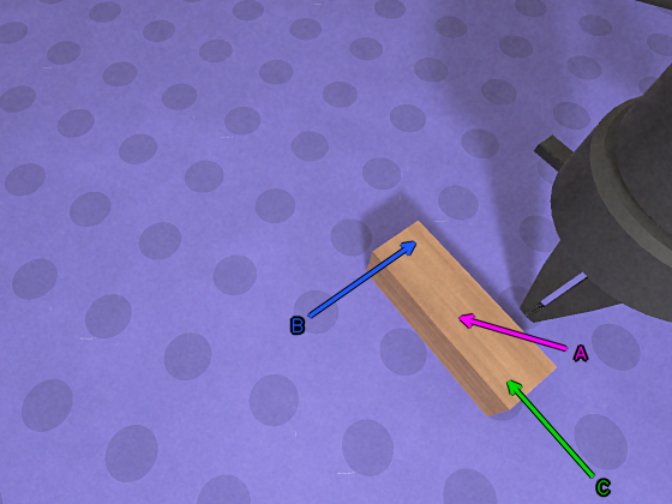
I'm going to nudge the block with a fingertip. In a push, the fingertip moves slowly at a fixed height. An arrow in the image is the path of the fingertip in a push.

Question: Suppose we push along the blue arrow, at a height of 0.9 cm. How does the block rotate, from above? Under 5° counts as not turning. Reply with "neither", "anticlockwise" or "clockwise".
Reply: clockwise
